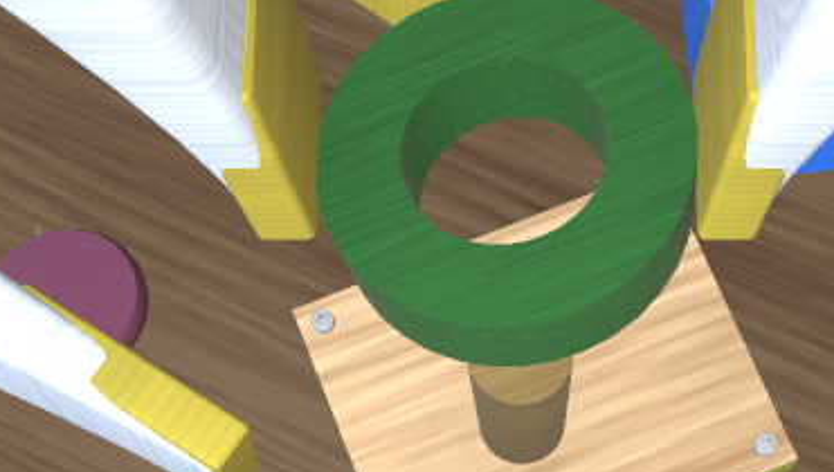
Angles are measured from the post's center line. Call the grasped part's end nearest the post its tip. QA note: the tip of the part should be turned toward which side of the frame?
Left
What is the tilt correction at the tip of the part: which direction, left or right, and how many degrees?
Left, 5.5°
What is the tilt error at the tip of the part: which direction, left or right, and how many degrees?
Right, 5.5°
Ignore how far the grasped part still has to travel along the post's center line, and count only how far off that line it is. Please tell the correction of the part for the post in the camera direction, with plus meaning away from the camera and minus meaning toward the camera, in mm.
+2.6 mm
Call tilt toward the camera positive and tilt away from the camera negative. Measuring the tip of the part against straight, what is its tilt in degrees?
+6.0°
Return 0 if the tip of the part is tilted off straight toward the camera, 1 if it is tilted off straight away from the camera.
0
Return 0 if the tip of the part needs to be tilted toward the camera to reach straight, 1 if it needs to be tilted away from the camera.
1
